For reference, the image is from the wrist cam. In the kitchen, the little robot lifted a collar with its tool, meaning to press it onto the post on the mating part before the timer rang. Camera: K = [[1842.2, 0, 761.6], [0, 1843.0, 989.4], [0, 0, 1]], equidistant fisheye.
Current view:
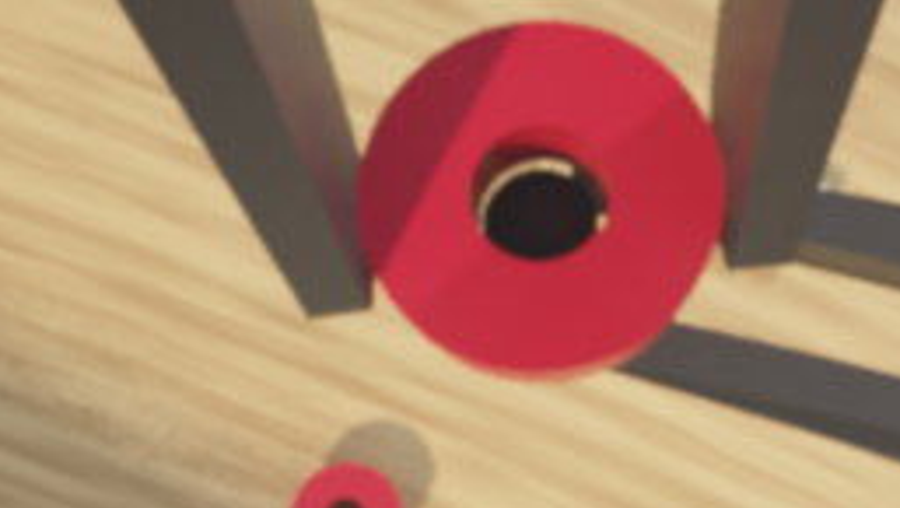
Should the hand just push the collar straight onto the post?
Yes. It's lined up and straight, so guide it straight on.
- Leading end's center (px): (542, 223)
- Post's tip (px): (539, 223)
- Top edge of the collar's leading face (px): (543, 66)
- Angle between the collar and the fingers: 14 degrees
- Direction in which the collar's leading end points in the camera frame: [-0.10, -0.27, 0.96]

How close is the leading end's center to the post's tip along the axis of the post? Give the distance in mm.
Hard to tell from nearly end-on: probably 0 to 10 mm. A side view would settle it.
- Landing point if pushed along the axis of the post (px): (543, 223)
